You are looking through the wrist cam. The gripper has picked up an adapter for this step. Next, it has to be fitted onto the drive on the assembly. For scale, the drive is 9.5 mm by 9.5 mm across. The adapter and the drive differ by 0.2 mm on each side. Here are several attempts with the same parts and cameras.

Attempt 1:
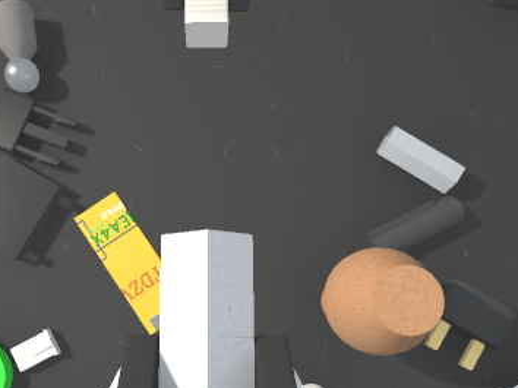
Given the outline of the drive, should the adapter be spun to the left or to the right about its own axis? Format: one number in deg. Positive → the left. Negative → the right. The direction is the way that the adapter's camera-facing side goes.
0
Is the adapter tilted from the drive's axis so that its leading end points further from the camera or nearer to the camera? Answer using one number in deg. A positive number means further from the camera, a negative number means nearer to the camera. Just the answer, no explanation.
0
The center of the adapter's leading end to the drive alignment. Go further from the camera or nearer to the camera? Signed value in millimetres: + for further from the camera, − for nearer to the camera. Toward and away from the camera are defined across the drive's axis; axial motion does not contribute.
0
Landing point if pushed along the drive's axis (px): (206, 35)

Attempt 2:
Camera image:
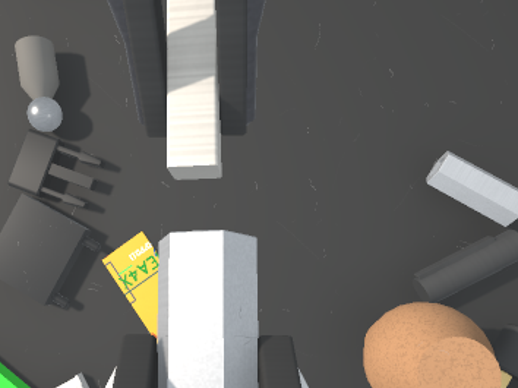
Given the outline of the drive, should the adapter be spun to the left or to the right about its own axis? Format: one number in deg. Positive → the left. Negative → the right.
24
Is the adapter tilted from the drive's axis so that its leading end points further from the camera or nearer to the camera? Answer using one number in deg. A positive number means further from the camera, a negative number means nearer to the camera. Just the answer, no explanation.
3
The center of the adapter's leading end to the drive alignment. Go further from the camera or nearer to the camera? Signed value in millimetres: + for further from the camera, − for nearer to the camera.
-10
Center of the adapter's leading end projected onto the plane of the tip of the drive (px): (205, 184)

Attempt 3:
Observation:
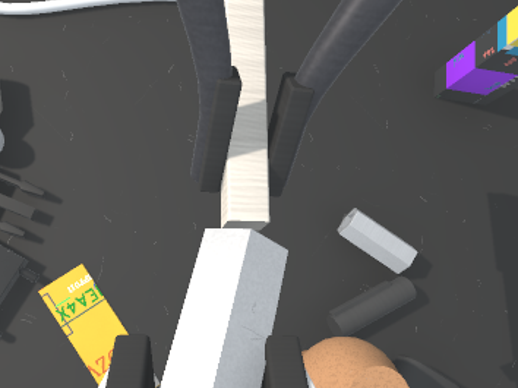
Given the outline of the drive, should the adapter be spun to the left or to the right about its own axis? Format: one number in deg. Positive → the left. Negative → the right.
-5
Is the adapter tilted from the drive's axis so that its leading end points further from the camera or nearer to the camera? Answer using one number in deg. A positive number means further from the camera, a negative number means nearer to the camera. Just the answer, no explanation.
16
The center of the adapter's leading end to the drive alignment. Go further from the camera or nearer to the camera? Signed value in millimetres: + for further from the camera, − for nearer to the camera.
1
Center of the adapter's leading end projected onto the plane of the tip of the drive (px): (242, 224)

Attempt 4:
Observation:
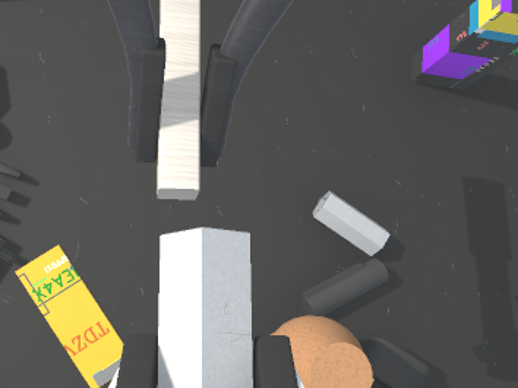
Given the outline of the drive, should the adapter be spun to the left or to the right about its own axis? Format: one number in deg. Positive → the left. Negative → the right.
-14
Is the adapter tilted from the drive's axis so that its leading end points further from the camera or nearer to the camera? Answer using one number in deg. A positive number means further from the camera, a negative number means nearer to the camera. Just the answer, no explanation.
4
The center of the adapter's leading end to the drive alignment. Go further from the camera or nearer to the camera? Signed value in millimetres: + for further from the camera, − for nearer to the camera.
10
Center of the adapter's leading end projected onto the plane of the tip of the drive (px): (207, 182)

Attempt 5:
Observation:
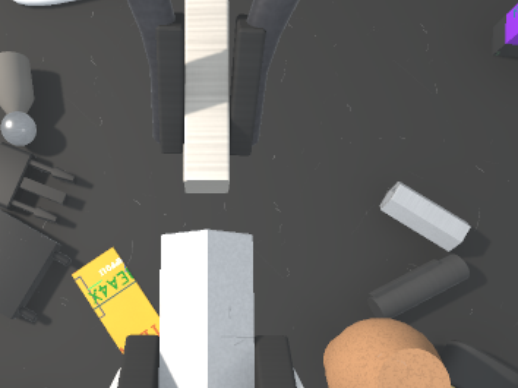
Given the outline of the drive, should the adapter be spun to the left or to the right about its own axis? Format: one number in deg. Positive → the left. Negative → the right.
0
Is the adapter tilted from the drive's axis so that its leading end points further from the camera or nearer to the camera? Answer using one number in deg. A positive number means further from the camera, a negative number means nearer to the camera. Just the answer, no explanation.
0
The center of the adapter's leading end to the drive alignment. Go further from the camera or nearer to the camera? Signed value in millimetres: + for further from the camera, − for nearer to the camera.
0
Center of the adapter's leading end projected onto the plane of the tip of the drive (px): (206, 186)

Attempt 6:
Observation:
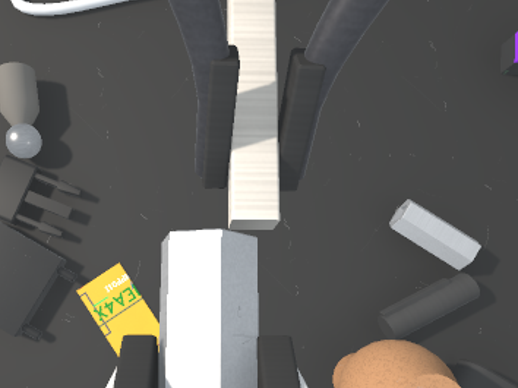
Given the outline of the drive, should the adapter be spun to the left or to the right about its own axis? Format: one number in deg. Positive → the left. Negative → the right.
12
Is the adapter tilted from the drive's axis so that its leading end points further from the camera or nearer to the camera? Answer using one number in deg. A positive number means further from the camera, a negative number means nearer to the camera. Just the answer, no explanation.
1
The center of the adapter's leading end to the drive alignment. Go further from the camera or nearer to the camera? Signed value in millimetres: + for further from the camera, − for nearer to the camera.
-4
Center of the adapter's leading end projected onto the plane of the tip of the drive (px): (208, 228)

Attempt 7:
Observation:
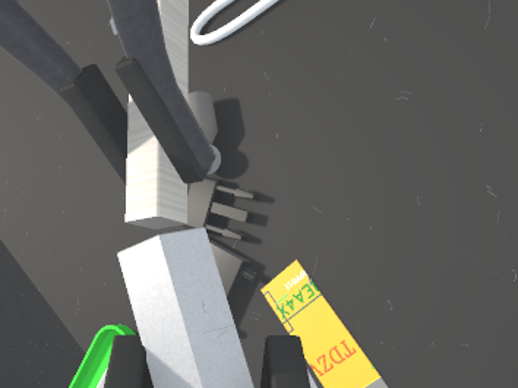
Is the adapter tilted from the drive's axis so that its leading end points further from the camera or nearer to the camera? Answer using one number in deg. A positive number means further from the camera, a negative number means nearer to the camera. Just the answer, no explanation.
2
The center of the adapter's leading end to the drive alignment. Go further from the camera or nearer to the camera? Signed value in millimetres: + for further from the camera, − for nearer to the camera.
-2
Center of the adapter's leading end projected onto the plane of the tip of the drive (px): (163, 225)

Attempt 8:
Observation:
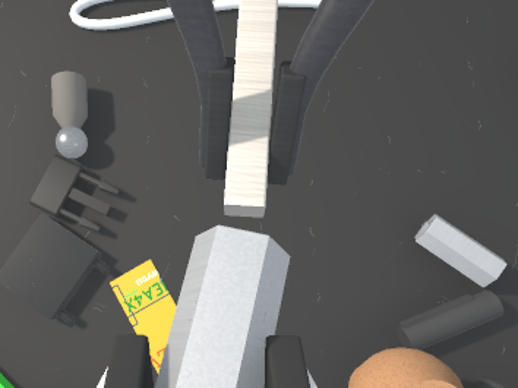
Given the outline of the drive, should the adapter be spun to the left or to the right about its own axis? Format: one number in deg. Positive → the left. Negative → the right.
29
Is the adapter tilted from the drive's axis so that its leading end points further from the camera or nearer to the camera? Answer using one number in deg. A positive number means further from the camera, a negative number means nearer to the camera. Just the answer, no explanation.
8
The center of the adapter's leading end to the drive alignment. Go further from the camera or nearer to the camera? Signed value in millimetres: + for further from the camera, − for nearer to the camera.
7
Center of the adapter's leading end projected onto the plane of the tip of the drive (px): (245, 203)
